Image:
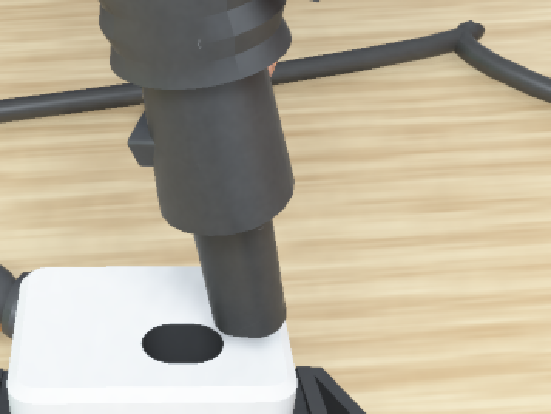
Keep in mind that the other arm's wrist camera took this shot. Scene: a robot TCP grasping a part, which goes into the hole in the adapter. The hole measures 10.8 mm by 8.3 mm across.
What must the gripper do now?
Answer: Swing the part's rear end 12.1° to the right and 7.4° further from the camera, pivoting on its tip. Turn it 21.2° anticlockwise, as seen from its rear end. Move the part 8.5 mm to the left and 1.2 mm nearer to the camera. Then guide it straight in.

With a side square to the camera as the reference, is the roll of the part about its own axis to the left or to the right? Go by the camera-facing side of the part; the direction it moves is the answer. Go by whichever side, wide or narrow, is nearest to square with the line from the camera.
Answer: Left

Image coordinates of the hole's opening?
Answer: (182, 343)

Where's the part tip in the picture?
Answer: (250, 318)

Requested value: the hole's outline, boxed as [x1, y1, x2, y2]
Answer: [141, 323, 223, 363]

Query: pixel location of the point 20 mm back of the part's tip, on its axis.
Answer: (225, 192)

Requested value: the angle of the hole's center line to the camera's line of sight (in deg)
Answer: 51.2°

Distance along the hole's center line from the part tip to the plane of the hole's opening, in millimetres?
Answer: 3.7 mm

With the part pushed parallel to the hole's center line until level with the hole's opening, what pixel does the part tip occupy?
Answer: (247, 341)

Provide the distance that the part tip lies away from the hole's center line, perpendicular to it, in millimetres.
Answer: 8.6 mm
